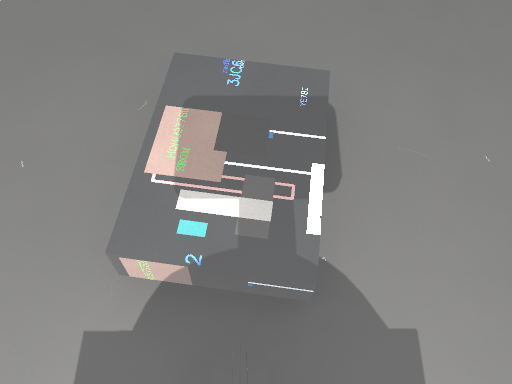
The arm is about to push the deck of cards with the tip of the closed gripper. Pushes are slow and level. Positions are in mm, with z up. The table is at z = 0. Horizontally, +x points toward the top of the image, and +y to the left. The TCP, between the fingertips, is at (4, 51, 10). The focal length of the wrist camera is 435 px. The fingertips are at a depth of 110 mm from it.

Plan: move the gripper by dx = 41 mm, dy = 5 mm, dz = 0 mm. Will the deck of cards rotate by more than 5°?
No
